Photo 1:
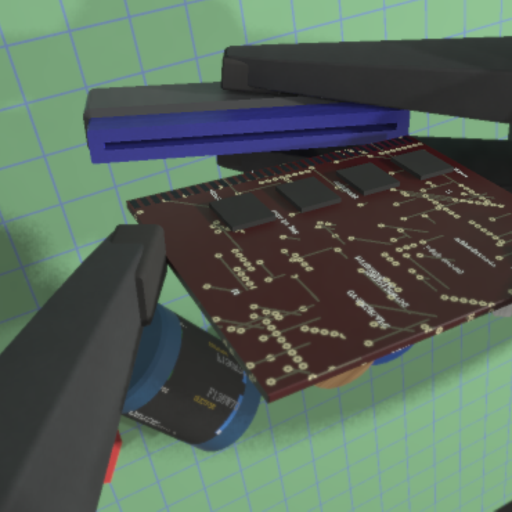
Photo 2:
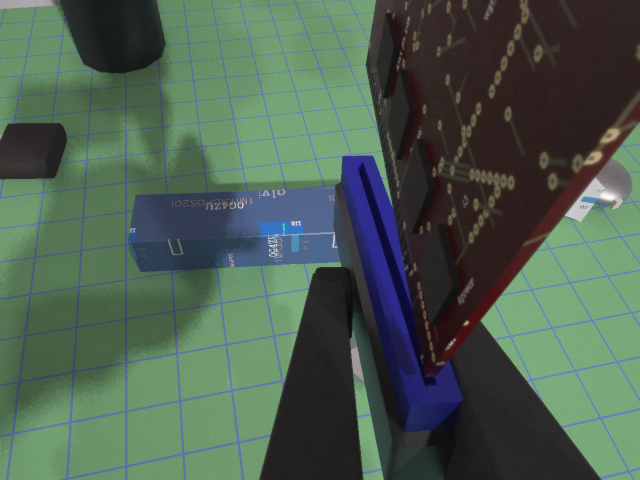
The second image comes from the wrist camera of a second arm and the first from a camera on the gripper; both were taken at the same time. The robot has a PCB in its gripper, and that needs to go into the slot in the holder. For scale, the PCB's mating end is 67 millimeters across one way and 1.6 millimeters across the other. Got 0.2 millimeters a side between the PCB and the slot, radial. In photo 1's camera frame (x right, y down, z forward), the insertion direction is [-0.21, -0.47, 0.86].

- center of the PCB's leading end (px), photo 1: [281, 167]
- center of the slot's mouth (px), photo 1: [256, 136]
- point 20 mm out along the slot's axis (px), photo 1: [269, 175]
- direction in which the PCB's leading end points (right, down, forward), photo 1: [-0.52, -0.41, 0.75]
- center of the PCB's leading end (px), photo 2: [393, 190]
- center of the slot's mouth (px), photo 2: [385, 244]
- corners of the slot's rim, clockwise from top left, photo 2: [356, 163], [363, 163], [435, 379], [423, 380]
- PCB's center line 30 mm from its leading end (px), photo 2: [436, 41]
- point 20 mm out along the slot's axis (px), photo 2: [397, 155]
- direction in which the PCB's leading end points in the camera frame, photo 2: [-0.06, 0.53, 0.84]
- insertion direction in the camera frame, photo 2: [-0.02, 0.78, 0.63]
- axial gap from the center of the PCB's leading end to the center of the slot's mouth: 15 mm
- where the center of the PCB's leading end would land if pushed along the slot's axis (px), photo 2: [385, 256]
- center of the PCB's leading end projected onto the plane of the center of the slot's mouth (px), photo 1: [271, 138]
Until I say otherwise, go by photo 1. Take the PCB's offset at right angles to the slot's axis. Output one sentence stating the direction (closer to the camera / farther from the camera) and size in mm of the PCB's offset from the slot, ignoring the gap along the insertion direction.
The PCB is 2 mm farther from the camera.
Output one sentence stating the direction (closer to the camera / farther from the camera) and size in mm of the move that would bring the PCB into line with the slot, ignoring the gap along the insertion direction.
Move it 2 mm closer to the camera.
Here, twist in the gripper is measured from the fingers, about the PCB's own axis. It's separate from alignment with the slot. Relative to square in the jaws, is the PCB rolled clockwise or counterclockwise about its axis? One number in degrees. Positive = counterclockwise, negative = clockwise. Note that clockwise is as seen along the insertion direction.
0
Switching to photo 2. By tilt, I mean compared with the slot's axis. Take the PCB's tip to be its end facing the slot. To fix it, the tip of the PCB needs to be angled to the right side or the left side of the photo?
It needs to be angled to the right side.
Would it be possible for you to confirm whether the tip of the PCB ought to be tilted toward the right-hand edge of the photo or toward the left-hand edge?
It ought to be tilted toward the right-hand edge.
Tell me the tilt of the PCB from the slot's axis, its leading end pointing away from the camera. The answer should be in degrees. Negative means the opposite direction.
18
